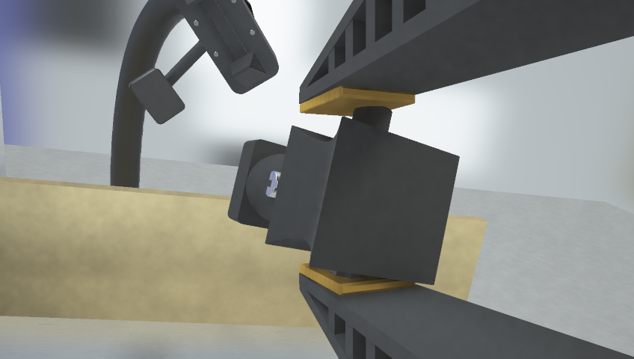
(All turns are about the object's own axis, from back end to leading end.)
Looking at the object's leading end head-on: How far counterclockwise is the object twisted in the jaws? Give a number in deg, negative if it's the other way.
13

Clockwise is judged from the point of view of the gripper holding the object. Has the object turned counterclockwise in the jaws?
no

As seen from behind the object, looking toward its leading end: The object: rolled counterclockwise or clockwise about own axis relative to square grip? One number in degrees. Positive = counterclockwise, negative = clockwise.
-13
